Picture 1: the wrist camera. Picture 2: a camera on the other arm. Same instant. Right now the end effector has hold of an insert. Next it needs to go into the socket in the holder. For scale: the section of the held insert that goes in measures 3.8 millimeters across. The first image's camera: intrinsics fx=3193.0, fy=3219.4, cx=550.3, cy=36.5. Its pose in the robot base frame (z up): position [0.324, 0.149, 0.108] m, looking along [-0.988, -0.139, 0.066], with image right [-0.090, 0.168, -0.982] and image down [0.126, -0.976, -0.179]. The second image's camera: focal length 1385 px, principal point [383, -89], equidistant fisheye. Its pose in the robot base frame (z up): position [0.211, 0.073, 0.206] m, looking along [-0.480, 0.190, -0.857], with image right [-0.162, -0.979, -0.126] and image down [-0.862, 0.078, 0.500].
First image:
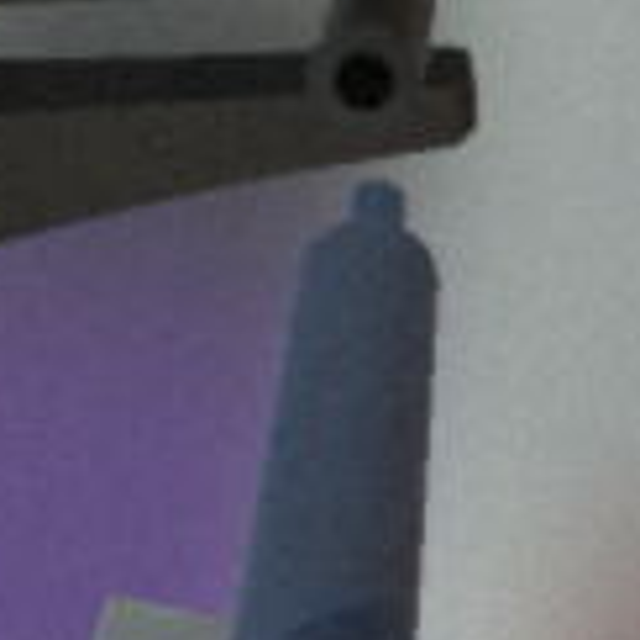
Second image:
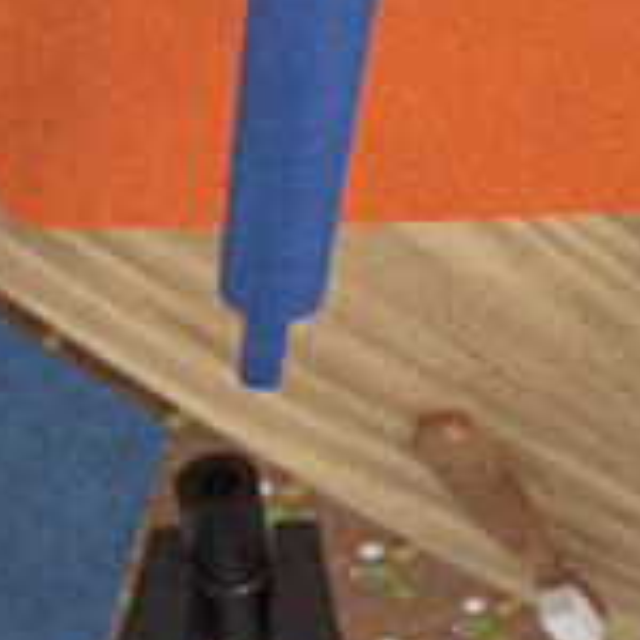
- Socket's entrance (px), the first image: [364, 81]
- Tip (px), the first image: [377, 203]
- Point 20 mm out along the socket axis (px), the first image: [342, 167]
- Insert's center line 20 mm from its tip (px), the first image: [357, 367]
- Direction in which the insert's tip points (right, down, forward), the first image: [0.01, -0.43, 0.90]
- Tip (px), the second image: [259, 376]
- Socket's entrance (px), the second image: [217, 482]
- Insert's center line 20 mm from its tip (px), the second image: [284, 189]
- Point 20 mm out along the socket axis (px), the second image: [188, 317]
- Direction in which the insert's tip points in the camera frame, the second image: [-0.15, 0.90, 0.40]
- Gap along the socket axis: 11.6 mm
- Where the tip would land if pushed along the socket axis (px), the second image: [272, 468]
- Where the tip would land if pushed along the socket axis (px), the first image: [388, 152]
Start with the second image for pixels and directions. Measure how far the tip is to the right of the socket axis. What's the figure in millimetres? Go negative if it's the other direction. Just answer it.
5.1
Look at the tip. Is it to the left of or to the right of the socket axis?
Right
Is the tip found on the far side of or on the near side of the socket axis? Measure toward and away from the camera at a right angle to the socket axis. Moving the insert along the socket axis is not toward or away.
Far side
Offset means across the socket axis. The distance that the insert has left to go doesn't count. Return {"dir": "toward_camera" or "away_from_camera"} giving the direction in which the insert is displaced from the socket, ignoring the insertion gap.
{"dir": "away_from_camera"}
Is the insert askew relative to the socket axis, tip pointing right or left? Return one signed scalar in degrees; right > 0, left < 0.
-11
